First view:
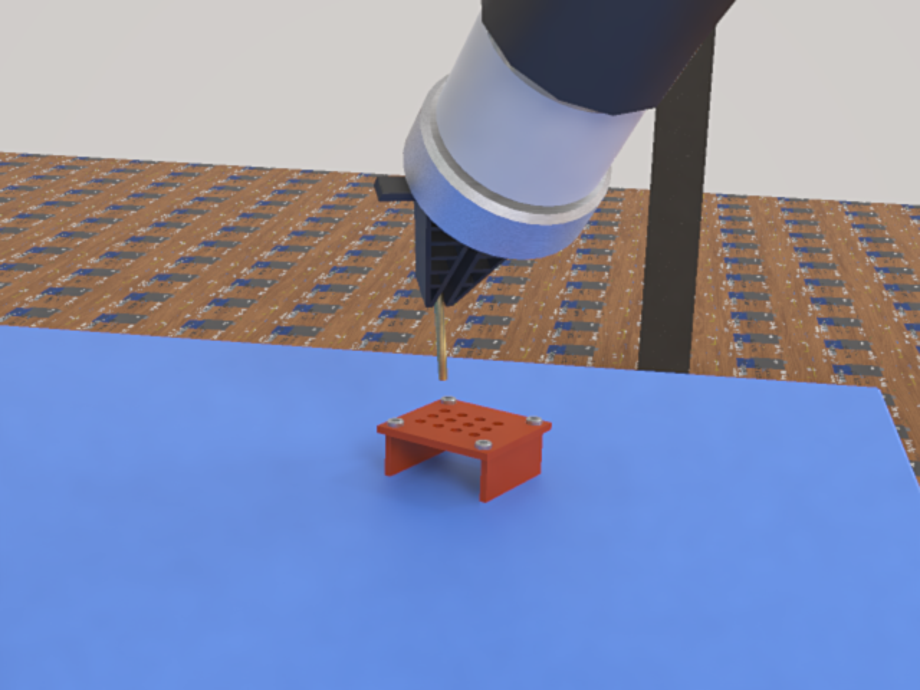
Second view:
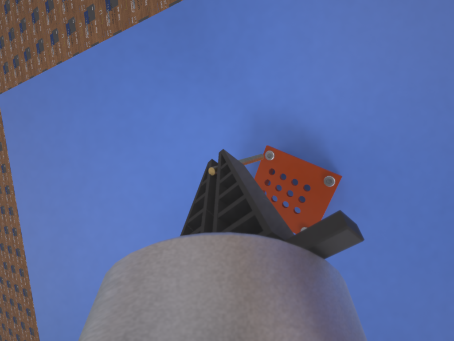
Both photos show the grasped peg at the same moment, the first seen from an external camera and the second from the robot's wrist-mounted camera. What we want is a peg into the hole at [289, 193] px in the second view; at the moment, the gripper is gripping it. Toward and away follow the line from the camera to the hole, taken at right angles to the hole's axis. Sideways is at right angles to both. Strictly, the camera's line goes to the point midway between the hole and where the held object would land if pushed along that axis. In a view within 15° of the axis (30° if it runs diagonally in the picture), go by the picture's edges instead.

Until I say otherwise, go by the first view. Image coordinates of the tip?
[443, 379]

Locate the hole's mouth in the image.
[468, 424]

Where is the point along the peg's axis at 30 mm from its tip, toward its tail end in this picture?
[439, 313]

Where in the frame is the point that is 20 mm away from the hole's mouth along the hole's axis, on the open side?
[470, 378]

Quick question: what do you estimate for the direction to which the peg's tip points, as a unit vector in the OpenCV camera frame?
[0.05, 0.95, 0.31]

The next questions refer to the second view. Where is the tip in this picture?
[261, 156]

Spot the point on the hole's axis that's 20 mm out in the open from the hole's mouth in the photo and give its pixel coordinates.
[280, 200]

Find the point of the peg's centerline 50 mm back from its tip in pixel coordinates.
[217, 169]

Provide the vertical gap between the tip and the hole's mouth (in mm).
10 mm

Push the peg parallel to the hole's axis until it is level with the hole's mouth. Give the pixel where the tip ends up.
[267, 155]

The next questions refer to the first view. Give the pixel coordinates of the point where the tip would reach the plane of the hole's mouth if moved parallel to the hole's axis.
[442, 402]

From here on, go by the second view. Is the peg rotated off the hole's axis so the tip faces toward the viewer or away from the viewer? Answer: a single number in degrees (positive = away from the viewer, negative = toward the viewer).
-5.4

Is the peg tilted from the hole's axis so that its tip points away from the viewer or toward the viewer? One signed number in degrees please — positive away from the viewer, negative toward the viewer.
-5.4

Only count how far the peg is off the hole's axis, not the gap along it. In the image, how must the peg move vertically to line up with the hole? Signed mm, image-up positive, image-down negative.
-31 mm

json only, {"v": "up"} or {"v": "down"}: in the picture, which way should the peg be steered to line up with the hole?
{"v": "down"}

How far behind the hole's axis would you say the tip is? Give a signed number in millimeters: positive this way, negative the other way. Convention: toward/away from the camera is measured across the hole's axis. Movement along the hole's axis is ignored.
5

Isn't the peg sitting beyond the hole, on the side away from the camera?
Yes

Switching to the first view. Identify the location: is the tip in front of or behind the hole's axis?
Behind

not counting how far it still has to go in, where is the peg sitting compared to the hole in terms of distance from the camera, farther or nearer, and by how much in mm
farther, 29 mm
